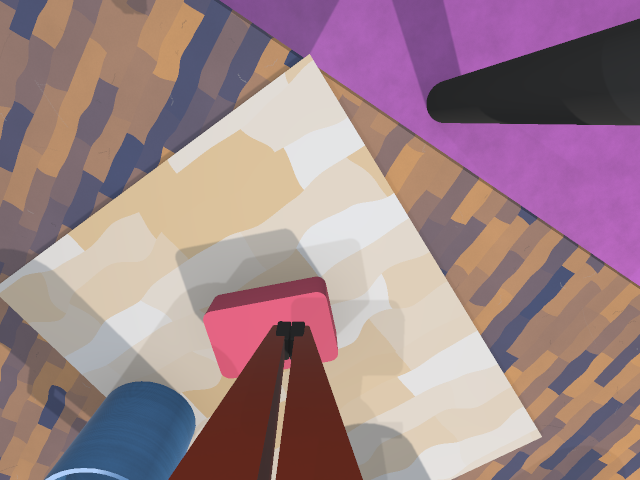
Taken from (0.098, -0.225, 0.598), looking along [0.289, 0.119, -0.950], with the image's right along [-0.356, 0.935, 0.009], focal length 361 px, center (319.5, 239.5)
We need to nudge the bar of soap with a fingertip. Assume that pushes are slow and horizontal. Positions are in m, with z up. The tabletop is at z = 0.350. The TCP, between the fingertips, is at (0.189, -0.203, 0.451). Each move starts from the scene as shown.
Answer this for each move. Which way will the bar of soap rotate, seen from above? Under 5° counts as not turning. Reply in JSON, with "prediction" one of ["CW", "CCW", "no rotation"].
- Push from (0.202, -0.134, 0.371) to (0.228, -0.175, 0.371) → {"prediction": "no rotation"}
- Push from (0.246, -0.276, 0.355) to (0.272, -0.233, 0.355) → {"prediction": "CCW"}
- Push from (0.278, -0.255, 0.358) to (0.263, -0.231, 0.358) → {"prediction": "no rotation"}
